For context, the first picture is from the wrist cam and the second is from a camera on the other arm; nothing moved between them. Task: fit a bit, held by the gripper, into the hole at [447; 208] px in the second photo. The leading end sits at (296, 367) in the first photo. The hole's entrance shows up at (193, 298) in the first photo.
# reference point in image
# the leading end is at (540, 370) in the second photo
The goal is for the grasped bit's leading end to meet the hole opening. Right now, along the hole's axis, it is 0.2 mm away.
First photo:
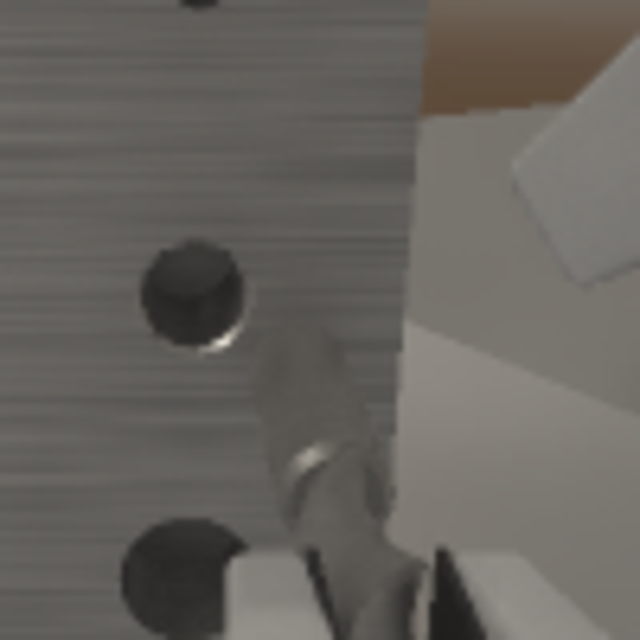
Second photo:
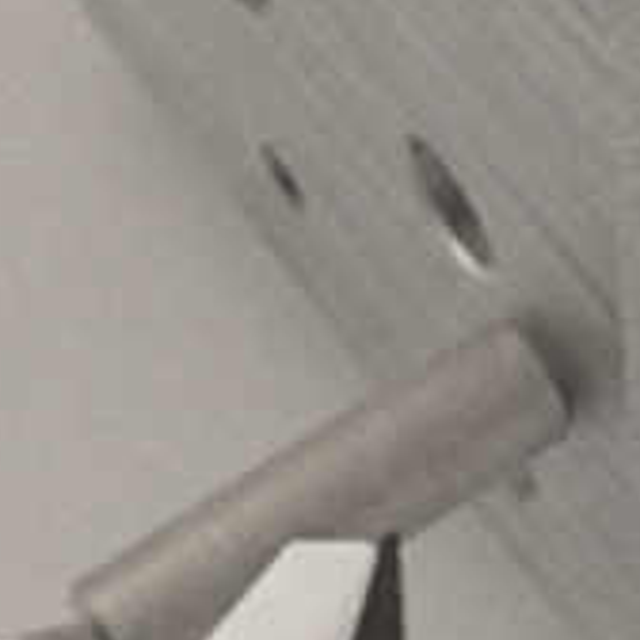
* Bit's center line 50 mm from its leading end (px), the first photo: (353, 551)
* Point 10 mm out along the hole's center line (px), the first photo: (197, 323)
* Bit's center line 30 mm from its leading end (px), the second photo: (206, 585)
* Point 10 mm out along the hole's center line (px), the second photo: (335, 276)
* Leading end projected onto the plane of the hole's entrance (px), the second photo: (542, 368)
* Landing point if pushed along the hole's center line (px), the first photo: (296, 366)
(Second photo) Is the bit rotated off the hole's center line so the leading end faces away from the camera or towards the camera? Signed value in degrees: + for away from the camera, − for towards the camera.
0
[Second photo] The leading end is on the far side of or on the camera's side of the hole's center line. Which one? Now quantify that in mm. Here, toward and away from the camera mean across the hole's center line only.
Far side, 1 mm
